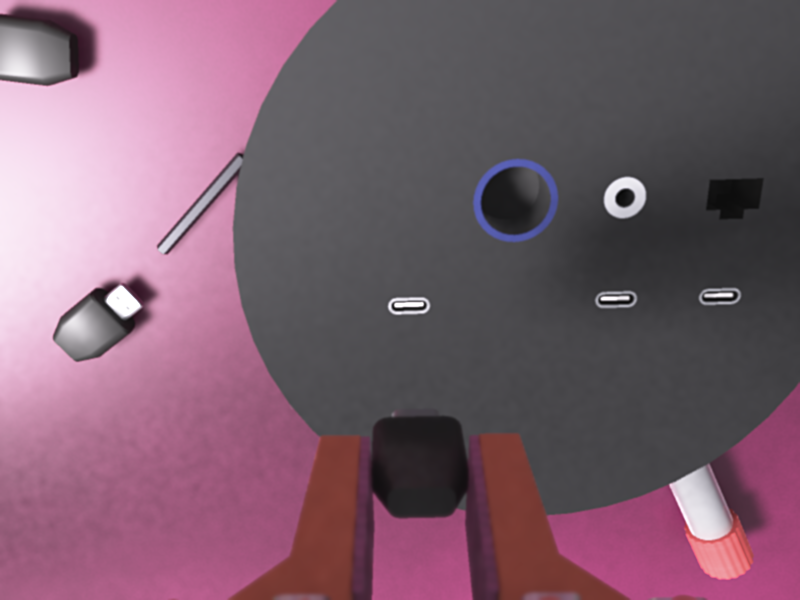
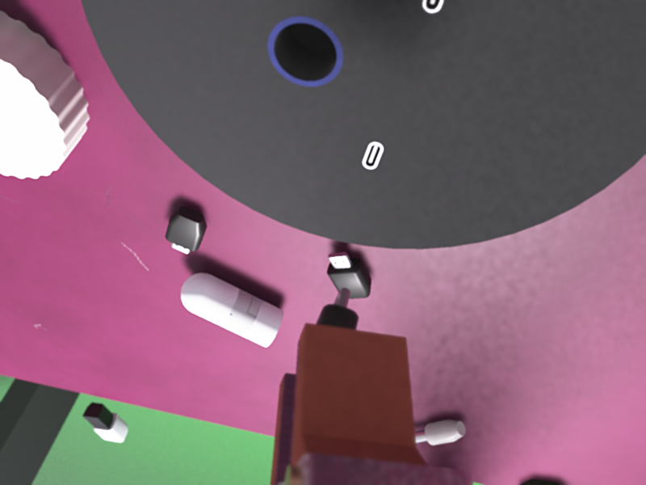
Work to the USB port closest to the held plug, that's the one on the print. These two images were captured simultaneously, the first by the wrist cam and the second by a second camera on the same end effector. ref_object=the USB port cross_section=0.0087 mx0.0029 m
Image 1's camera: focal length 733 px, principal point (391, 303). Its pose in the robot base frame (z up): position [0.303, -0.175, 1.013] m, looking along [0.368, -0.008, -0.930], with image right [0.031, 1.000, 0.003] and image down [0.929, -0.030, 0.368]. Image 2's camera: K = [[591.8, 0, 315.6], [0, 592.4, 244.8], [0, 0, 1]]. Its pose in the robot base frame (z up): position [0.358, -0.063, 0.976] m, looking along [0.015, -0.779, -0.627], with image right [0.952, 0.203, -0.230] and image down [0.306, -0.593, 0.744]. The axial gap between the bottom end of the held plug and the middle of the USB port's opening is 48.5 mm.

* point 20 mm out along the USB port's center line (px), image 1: (411, 340)
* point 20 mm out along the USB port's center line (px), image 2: (359, 206)
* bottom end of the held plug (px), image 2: (342, 297)
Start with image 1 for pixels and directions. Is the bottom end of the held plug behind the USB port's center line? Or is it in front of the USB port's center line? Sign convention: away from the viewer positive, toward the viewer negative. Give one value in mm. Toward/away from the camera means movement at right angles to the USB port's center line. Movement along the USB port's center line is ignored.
1.4
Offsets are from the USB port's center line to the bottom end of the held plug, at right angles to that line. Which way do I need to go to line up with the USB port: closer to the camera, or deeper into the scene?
Closer to the camera.
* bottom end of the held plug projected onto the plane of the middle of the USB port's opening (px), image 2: (377, 157)
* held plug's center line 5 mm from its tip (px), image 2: (337, 315)
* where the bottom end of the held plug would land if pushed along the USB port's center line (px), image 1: (408, 311)
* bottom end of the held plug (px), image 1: (415, 414)
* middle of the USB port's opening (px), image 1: (409, 305)
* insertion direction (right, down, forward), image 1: [0.00, -0.37, 0.93]
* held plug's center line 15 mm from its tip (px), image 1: (419, 462)
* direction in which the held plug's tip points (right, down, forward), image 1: [0.00, -0.37, 0.93]
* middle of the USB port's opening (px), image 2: (372, 155)
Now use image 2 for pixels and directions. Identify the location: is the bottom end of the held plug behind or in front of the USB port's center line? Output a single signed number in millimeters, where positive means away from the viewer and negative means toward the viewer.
0.2
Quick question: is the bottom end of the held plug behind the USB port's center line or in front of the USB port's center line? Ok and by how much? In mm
0.2 mm behind
